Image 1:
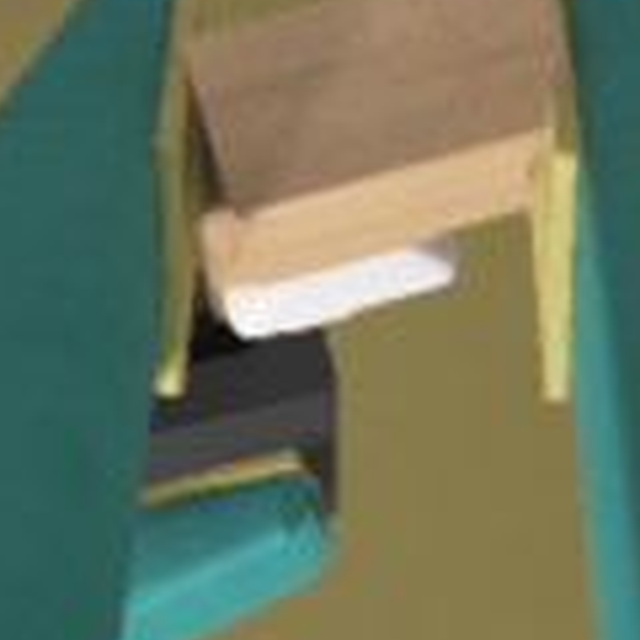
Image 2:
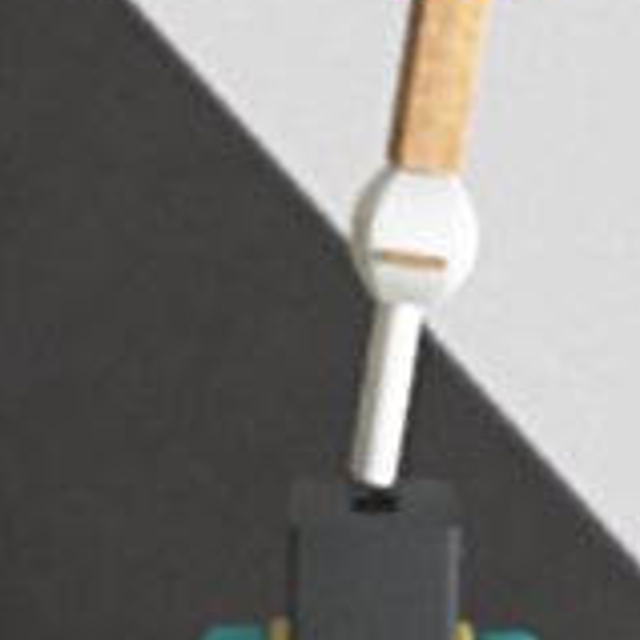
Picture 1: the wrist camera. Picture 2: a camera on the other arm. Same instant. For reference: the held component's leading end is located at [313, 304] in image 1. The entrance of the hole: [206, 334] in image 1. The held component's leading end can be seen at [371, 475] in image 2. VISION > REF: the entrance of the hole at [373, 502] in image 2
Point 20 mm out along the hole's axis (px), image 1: [193, 227]
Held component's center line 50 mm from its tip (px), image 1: [375, 105]
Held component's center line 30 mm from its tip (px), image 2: [439, 54]
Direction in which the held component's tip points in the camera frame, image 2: [-0.16, 0.97, 0.19]
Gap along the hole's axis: 0.4 mm
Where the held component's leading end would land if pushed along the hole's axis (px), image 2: [371, 480]
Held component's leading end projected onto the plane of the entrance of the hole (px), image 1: [313, 306]
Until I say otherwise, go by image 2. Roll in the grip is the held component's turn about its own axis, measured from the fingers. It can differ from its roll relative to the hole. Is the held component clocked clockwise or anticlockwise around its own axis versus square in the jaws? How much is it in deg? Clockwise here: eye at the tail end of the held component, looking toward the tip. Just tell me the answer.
Anticlockwise, 18 deg
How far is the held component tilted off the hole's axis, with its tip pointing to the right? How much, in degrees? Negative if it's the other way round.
-8
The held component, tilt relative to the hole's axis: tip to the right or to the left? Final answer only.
Left
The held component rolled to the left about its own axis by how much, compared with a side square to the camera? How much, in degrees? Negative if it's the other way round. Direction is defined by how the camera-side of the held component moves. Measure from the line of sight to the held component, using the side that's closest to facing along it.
-5
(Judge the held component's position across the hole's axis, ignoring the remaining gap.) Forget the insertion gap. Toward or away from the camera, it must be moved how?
Toward the camera
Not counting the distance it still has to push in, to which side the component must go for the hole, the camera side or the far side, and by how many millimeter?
To the camera side, 7.2 mm.
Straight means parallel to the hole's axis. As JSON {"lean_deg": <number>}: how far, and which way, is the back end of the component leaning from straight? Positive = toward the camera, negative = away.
{"lean_deg": -2}
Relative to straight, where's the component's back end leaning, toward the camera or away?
It's leaning away from the camera.
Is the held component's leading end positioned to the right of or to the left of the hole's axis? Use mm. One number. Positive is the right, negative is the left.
-0.2
